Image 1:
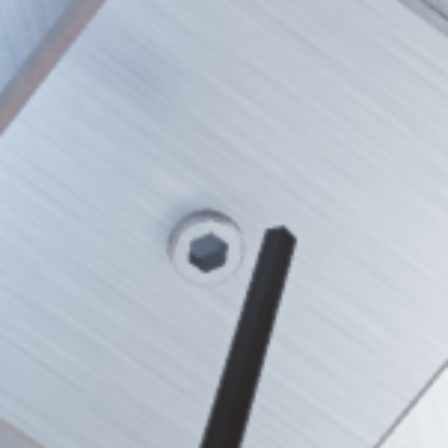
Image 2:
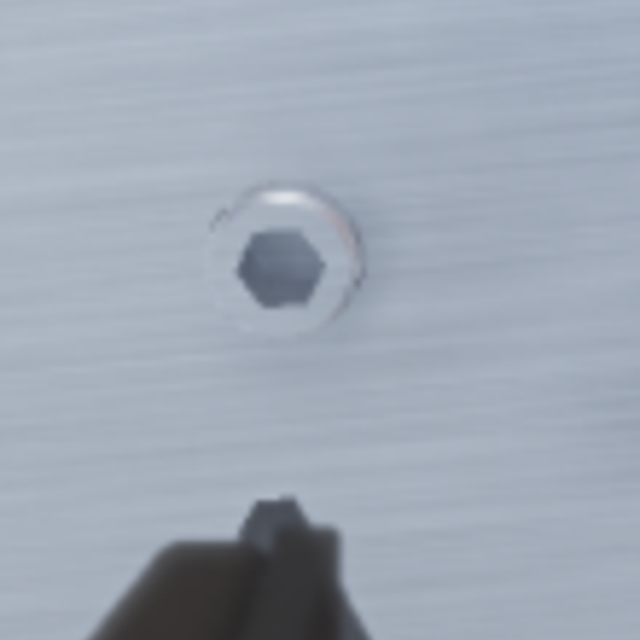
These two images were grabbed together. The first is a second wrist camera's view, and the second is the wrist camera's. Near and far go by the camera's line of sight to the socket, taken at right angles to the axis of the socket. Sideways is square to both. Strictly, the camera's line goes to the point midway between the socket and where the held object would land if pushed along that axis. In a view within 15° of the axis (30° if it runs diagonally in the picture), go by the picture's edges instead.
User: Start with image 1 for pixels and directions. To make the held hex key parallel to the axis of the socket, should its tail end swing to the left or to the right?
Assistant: Right
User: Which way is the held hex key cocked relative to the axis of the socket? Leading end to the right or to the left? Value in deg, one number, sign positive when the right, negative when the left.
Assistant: +18
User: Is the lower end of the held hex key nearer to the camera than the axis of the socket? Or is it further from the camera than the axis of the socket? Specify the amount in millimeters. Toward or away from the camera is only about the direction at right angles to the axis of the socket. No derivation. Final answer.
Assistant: Nearer, 4.0 mm
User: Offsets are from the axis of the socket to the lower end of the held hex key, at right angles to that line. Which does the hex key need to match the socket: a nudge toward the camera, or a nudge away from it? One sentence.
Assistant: It needs a nudge away from the camera.
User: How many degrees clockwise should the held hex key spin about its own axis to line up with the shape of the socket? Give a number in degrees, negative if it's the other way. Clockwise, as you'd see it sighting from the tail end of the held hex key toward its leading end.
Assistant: -6
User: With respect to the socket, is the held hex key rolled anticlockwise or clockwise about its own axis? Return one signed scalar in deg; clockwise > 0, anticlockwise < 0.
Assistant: +6
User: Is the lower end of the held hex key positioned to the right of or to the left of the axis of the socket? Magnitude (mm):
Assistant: Right, 6.1 mm
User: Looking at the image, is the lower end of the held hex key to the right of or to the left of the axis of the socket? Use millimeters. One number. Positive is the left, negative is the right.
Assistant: -6.1
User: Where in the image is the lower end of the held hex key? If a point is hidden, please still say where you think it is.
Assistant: (279, 240)
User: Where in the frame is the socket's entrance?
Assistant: (208, 252)
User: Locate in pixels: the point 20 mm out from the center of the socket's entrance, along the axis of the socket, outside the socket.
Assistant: (246, 344)
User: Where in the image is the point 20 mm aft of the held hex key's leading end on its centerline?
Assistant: (247, 353)
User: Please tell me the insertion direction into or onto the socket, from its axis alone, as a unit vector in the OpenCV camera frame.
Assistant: [-0.03, -0.22, 0.98]
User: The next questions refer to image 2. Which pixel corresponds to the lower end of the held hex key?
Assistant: (276, 531)
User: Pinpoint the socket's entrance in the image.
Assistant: (280, 268)
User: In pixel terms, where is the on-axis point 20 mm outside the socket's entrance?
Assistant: (215, 422)
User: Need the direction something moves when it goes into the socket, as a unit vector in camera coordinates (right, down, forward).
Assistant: [0.01, -0.21, 0.98]
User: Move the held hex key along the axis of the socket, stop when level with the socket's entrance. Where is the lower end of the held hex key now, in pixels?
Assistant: (313, 424)
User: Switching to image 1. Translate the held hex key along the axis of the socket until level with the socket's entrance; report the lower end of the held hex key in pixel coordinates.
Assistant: (252, 187)
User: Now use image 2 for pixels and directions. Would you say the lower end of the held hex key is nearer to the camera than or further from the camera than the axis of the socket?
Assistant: Further
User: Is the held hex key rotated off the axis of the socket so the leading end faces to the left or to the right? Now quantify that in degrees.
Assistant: Unclear from this view: somewhere between 36° left and 14° right. I'd look again from closer, or from another side.
